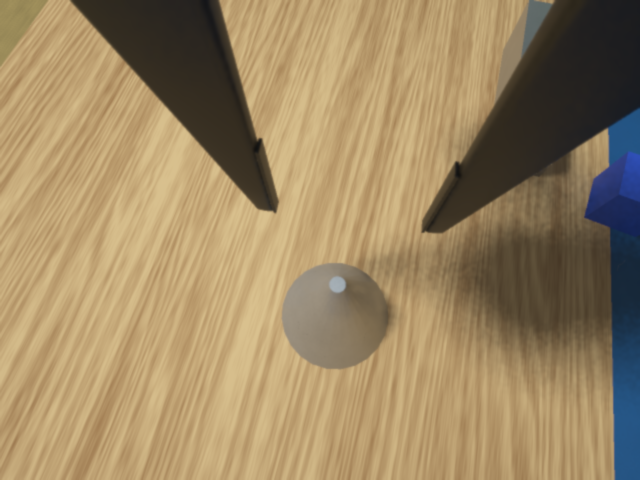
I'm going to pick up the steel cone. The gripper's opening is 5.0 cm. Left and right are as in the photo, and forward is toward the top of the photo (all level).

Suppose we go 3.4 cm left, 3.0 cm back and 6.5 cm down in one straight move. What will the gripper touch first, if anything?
The steel cone
